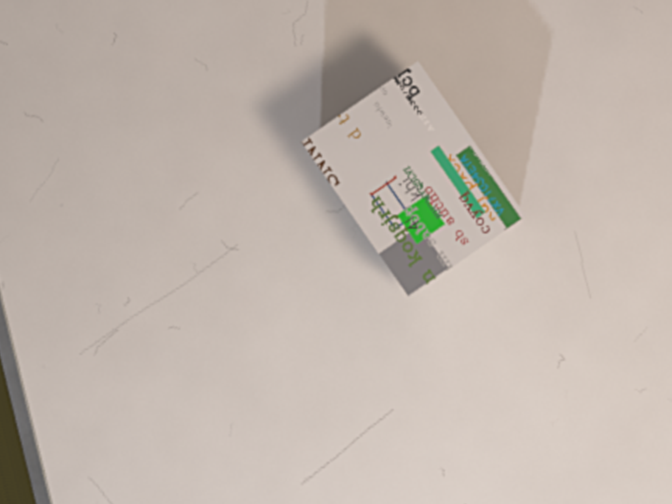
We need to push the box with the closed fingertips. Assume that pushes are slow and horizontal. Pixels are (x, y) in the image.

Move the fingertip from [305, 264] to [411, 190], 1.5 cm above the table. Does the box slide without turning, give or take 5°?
Yes
